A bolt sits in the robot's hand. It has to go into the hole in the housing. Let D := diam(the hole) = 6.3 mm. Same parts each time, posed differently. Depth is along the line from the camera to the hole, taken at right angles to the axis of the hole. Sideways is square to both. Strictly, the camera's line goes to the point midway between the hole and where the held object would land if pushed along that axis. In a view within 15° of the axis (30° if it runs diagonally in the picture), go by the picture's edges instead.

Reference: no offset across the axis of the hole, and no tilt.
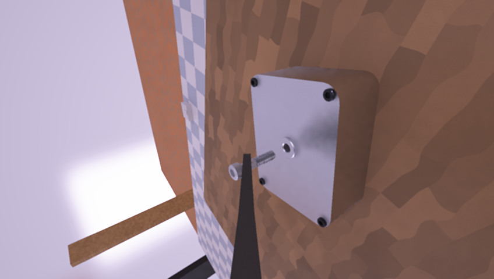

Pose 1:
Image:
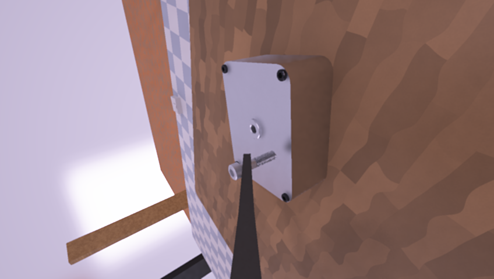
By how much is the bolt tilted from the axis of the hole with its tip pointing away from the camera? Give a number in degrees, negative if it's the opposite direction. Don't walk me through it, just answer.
-2.6
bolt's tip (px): (273, 154)
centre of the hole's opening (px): (252, 129)
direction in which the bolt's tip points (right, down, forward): [0.83, -0.31, 0.46]
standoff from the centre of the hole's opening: 4.1 mm

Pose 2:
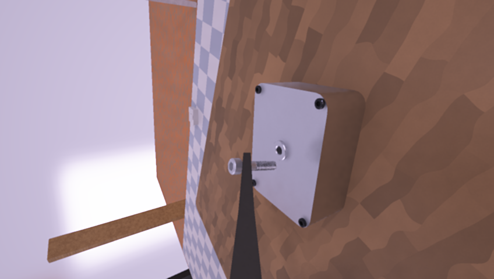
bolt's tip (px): (274, 165)
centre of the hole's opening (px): (278, 150)
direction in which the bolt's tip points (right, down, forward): [0.86, 0.04, 0.51]
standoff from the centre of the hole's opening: 17.1 mm

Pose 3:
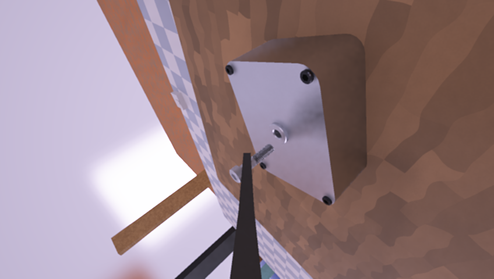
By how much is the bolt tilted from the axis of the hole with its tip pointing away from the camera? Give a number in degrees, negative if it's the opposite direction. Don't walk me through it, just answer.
0.0
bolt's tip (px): (271, 147)
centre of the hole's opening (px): (277, 134)
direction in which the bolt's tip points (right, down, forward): [0.74, -0.54, 0.40]
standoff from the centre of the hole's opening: 6.8 mm

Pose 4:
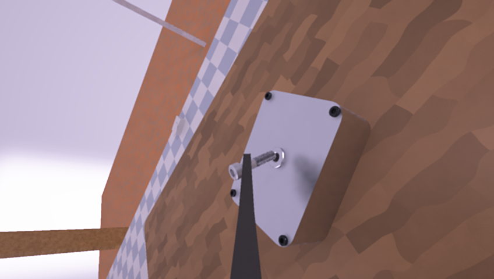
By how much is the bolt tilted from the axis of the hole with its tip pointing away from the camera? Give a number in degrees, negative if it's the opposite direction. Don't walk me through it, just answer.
-4.5
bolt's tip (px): (272, 154)
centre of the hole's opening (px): (275, 157)
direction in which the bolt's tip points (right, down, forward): [0.81, -0.31, 0.50]
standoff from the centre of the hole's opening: 10.4 mm

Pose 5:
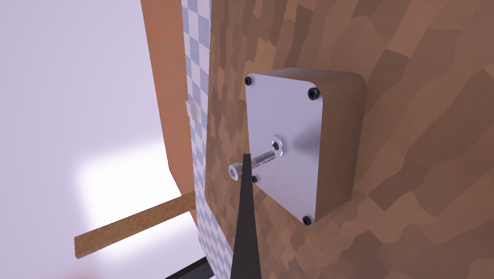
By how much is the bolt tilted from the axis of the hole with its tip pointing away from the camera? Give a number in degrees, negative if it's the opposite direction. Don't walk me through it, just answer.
+1.4
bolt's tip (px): (272, 154)
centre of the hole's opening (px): (275, 146)
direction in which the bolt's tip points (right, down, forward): [0.81, -0.31, 0.50]
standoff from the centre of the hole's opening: 7.8 mm

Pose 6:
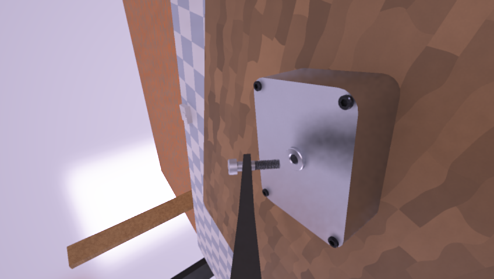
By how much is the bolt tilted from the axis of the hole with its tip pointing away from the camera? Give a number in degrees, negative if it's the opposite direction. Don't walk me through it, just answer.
-18.9
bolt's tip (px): (279, 163)
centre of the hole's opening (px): (293, 159)
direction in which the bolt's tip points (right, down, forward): [0.99, -0.05, 0.12]
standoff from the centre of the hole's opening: 6.7 mm

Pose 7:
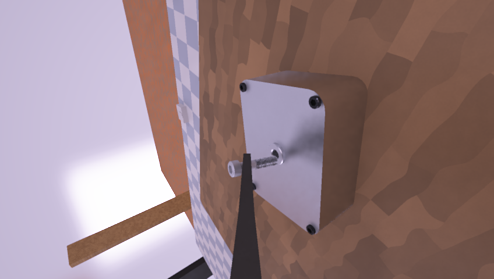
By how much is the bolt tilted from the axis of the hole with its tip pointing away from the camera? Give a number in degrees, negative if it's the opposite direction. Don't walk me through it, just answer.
-2.2
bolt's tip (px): (275, 160)
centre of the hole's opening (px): (274, 154)
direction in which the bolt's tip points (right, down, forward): [0.89, -0.13, 0.43]
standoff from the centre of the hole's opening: 3.8 mm
